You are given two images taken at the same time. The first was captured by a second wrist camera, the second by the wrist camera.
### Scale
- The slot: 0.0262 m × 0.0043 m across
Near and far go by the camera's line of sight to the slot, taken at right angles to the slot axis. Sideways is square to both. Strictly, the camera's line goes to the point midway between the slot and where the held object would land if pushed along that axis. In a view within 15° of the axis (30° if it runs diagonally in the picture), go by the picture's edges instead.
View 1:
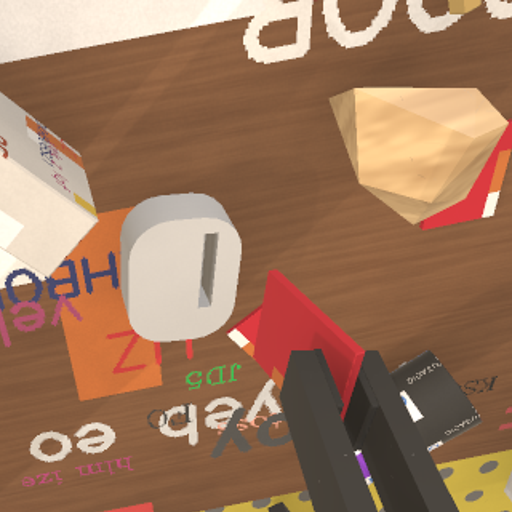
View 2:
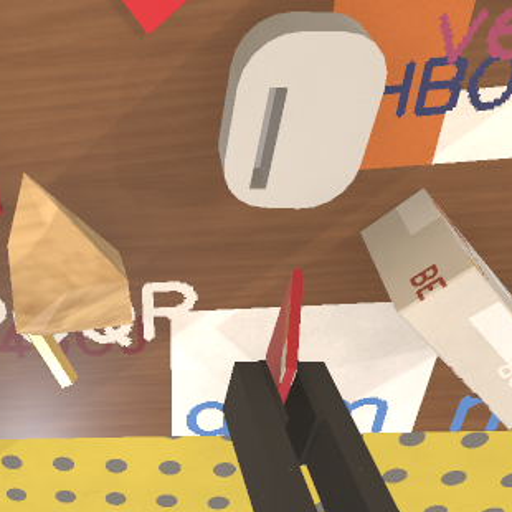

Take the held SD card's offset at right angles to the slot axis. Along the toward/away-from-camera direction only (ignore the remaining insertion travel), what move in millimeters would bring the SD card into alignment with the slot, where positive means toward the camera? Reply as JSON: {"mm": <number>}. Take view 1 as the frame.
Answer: {"mm": -17}
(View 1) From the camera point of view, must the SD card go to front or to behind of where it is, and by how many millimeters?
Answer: To behind, 17 mm
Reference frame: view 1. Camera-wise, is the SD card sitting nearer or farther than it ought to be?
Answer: nearer
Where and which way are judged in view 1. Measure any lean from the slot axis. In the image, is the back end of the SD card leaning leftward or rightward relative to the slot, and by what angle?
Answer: Rightward, 11°
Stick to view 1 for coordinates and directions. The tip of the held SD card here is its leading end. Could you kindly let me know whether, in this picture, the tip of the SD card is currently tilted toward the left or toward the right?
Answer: The tip is tilted toward the left.
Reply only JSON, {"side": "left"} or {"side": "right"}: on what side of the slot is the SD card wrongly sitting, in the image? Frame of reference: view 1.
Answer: {"side": "right"}
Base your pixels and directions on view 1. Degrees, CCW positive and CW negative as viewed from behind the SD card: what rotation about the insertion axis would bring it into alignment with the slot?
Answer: 2°
